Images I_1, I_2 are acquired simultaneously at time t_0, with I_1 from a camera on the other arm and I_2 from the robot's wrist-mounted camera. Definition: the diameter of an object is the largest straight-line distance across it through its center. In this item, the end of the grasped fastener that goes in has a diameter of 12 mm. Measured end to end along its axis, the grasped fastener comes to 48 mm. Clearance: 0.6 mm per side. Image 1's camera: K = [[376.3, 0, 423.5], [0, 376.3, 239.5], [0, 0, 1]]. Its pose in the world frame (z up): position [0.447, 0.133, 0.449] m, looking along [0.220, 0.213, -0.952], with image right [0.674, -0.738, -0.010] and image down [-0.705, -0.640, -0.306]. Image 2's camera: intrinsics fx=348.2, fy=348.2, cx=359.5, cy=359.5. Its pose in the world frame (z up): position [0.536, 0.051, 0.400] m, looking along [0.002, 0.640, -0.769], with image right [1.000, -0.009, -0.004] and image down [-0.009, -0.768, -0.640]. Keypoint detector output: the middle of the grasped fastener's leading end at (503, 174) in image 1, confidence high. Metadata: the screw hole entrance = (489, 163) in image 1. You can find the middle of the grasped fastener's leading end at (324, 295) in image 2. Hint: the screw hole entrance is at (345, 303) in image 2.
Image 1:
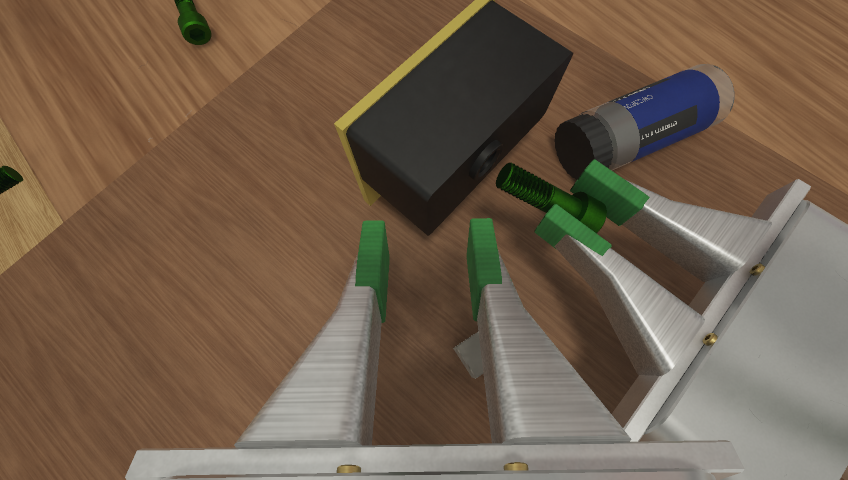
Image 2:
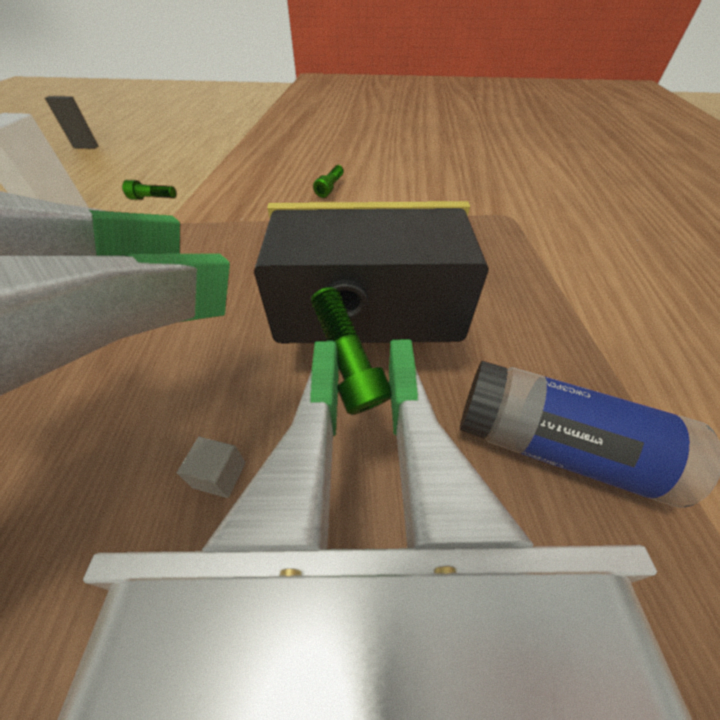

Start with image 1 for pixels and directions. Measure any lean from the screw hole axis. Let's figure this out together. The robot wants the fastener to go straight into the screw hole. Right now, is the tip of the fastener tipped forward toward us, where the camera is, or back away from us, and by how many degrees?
Forward toward us, 31.3 degrees.

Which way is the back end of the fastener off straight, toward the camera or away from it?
Away from the camera, by 31.3°.

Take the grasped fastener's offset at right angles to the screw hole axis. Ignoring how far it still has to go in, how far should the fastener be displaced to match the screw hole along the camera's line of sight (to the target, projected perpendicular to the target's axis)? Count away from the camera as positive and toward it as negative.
+15.8 mm

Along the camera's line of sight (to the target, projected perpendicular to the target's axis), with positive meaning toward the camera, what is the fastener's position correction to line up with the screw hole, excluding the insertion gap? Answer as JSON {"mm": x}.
{"mm": -15.8}

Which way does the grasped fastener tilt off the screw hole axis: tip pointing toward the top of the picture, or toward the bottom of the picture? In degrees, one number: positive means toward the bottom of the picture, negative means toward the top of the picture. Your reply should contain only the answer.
+8.7

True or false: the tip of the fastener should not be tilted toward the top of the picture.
False
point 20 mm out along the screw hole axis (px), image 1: (524, 190)
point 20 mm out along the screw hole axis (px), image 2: (344, 335)
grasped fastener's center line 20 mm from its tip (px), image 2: (343, 339)
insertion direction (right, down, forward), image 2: [-0.01, -0.77, 0.64]
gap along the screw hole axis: 11.0 mm
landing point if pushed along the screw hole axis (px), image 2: (325, 278)
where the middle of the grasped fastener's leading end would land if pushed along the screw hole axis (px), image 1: (482, 158)
